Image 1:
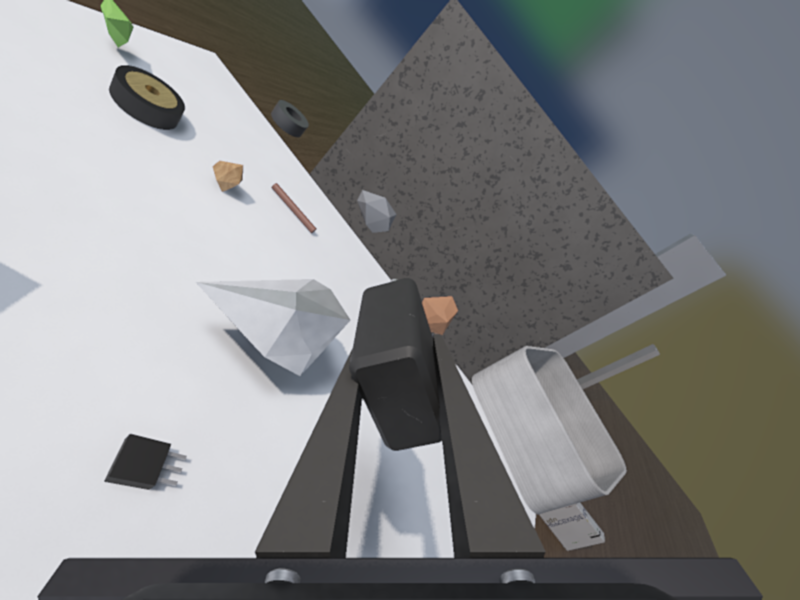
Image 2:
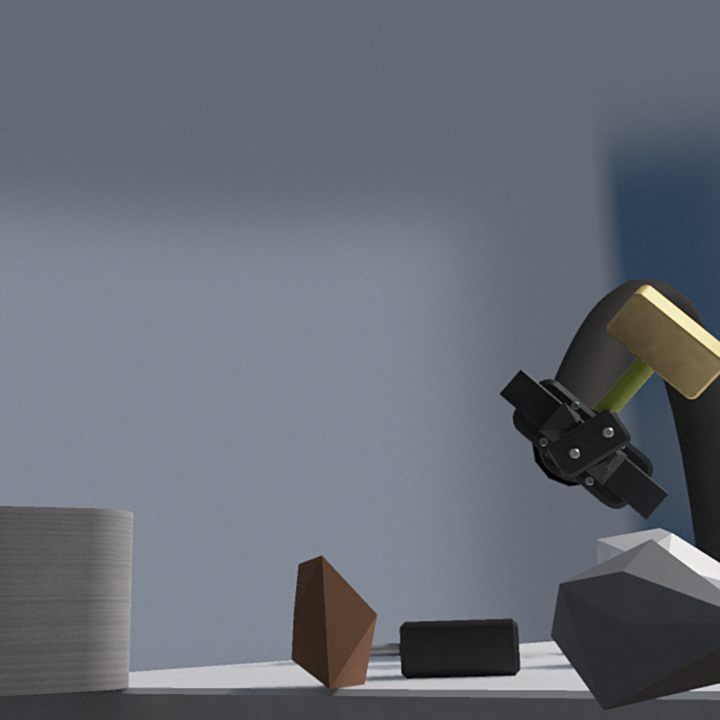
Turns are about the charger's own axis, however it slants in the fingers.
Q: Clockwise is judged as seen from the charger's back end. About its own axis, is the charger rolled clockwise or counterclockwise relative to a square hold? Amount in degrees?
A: counterclockwise, 16°
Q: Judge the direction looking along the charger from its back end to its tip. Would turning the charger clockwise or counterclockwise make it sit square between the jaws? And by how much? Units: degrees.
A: clockwise, 16°
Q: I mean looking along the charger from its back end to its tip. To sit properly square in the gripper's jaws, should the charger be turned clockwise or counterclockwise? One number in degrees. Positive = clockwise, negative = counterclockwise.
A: 16
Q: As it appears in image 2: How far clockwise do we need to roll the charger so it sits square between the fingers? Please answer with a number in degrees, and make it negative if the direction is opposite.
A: -16
